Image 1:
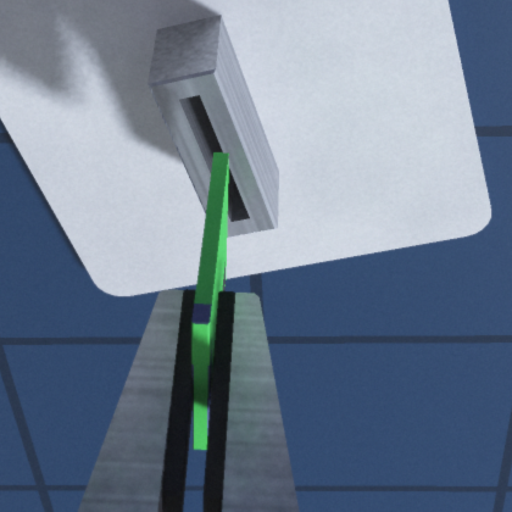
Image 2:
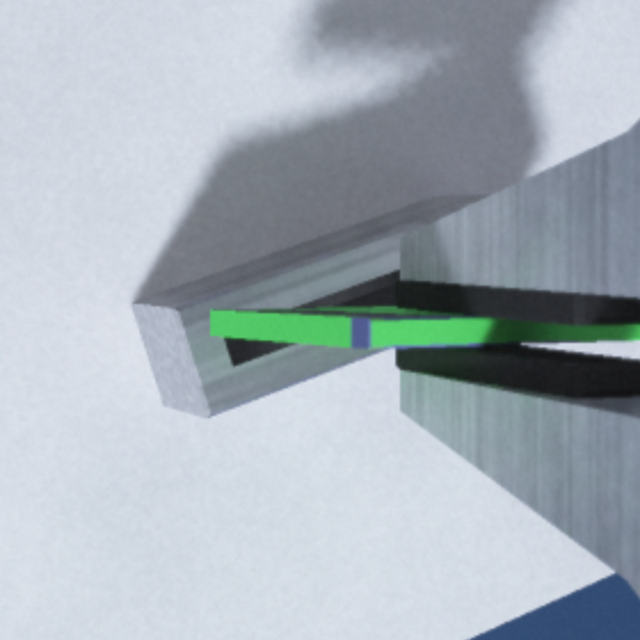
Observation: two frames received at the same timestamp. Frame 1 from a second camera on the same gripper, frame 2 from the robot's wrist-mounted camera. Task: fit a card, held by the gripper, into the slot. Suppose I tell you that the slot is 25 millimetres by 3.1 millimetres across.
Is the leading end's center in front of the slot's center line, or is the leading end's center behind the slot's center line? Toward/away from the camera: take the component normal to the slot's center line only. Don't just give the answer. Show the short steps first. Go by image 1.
Image 1: leading end at (220, 216), slot at (216, 161)
Image 2: leading end at (344, 319), slot at (356, 303)
Let g be the gap along the axis, d the offset away from image 1's camera, and s the offset to the right in image 1
s ≈ 1.3 mm
In image 1 it looks 7.9 mm out along the axis: 0.66 g + 0.75 d = 7.9
In image 2 it looks -0.9 mm out along the axis: 0.36 g - 0.93 d + 0.05 s = -0.9
Solving: g = 7.5 mm, d = 3.9 mm
Answer: behind
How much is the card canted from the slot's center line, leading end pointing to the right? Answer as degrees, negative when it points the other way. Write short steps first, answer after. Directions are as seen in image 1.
Leading end at (220, 216)
30 mm back along its center line: (202, 377)
If it were straight, that would be at (206, 384)
The difference has a component of 5.4 px to the left
At about 8.06 px/mm, that's 5.4 / 8.06 = 0.7 mm
Its back end leans asin(0.7 / 30) = 1° that way, so its leading end points to the right
Answer: 1
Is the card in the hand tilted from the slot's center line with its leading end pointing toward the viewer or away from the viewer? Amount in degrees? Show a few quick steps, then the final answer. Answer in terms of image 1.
If it were straight, the card would be seen about 44° from end-on
It's seen about 42° from end-on
Its back end leans 44 - 42 = 2° toward the viewer, so its leading end points away from the viewer
Answer: 2 deg away
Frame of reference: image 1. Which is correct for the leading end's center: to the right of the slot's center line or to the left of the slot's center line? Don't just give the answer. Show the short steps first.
Leading end at (220, 216), slot at (216, 161)
Gap along the axis ≈ 7.5 mm
Pushed straight in, it lands at (223, 181)
Its miss has a component of 8.6 px to the right
Scale that way ≈ 6.71 px/mm
Offset = 8.6 / 6.71 = 1.3 mm
Answer: right
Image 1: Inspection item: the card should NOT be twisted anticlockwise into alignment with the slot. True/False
False
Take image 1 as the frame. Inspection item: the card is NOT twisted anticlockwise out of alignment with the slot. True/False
True
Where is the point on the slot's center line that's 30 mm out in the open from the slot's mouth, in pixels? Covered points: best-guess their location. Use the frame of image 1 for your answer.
(202, 317)
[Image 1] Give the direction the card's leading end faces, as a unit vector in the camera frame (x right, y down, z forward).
[0.05, -0.62, 0.78]
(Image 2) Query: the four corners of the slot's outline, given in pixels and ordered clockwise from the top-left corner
(222, 333), (473, 242), (482, 274), (232, 367)
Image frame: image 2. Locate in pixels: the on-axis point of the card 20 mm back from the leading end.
(449, 325)
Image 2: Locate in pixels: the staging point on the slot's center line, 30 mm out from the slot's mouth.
(500, 317)
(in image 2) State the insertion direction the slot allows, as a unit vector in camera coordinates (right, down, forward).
[-0.42, 0.00, 0.91]
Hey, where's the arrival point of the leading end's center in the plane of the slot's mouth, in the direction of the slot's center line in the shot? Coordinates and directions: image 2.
(313, 316)
